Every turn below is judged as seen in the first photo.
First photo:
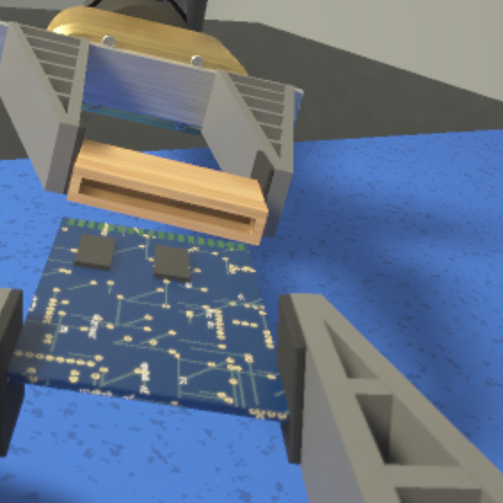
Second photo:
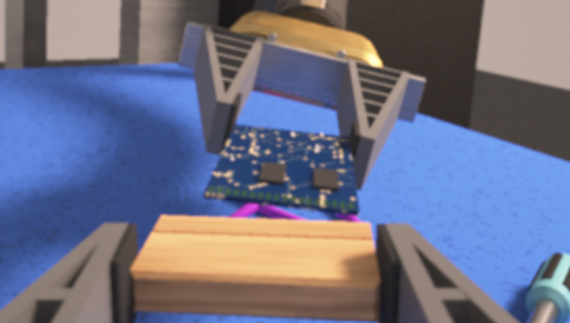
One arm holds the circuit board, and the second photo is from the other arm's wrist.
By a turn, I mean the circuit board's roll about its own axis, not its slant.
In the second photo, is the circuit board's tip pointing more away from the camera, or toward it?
Toward
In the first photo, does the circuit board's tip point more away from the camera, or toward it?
Away
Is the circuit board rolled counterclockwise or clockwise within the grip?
Clockwise
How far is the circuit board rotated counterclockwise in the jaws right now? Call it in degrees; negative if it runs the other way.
-8
